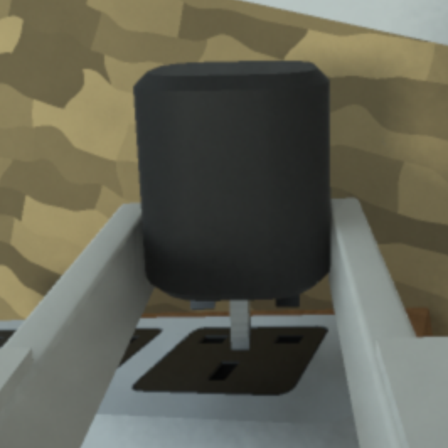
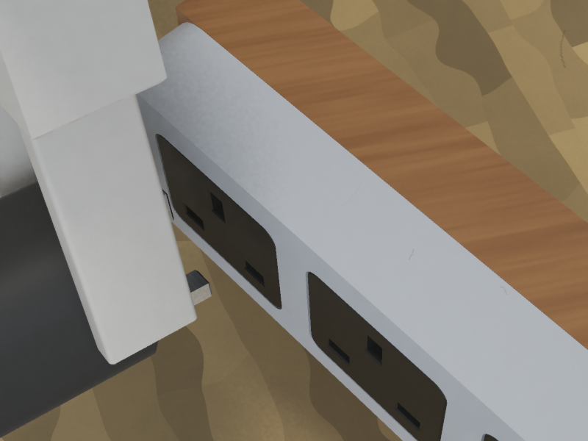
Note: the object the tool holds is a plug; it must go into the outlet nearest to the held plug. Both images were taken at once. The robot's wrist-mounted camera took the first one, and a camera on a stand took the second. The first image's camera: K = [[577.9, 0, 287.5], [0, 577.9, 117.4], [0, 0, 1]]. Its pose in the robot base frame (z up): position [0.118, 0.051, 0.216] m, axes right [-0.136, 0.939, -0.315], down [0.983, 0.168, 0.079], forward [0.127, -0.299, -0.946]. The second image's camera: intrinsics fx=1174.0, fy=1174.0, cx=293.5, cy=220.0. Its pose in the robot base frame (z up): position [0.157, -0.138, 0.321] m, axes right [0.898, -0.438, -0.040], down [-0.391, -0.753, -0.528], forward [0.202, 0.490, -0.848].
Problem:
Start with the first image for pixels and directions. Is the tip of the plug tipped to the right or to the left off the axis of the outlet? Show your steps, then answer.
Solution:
Tip at (243, 324)
50 mm back along its center line: (236, 124)
If it were straight, that would be at (213, 123)
The difference has a component of 21.9 px to the right
At about 4.26 px/mm, that's 21.9 / 4.26 = 5.1 mm
Its tail end leans asin(5.1 / 50) = 6° that way, so its tip points to the left
Answer: Left
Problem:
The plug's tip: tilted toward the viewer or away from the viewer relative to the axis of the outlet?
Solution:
Away
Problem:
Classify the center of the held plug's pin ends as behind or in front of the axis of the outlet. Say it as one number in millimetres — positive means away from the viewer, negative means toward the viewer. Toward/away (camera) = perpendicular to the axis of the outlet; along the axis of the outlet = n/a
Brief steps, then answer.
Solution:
The first image: tip at (243, 324), outlet at (235, 356)
The second image: tip at (174, 228), outlet at (219, 223)
Let g be the gap along the axis, d the offset away from the first image's camera, and s the offset to the right in the first image
s ≈ 3.1 mm
In the first image it looks 6.6 mm out along the axis: 0.92 g + 0.39 d = 6.6
In the second image it looks -5.7 mm across the axis (down is positive): 0.82 d - 0.57 s = -5.7
Solving: g = 9.2 mm, d = -4.8 mm
Answer: -4.8
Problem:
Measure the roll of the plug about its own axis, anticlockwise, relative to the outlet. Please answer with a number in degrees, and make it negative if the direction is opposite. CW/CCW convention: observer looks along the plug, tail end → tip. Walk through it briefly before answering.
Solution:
Across its tip, its midline runs from (185, 326) to (301, 323)
Matched to the outlet, that would run from (191, 316) to (298, 333)
So it's rolled about 19° anticlockwise
Answer: 19
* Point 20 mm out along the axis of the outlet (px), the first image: (223, 278)
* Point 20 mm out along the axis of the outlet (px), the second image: (154, 275)
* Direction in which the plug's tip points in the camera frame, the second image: [0.83, -0.44, 0.34]
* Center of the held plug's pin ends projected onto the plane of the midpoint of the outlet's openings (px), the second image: (204, 204)
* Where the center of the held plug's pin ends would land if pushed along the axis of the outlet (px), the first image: (249, 361)
